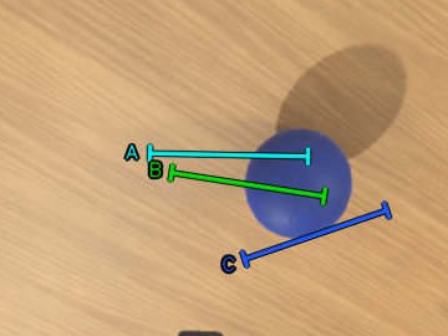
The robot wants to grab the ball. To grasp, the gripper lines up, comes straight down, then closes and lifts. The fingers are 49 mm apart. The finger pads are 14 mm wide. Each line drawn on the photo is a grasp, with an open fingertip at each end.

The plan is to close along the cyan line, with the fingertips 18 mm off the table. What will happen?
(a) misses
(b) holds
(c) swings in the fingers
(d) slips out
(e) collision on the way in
e
